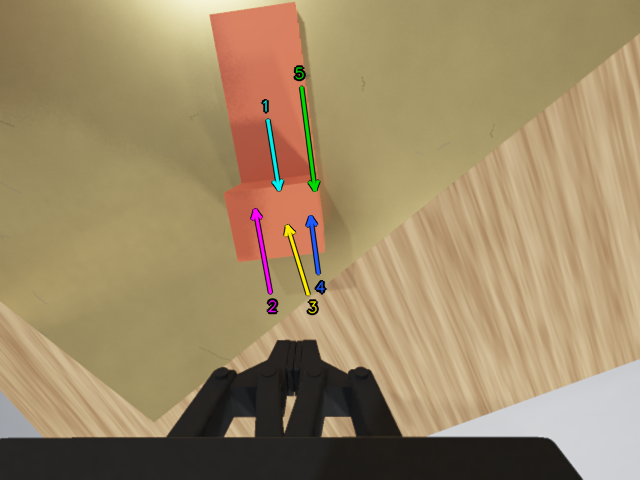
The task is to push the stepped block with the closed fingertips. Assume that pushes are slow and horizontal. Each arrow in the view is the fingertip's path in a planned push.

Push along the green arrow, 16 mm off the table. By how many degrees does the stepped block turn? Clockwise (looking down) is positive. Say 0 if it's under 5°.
7
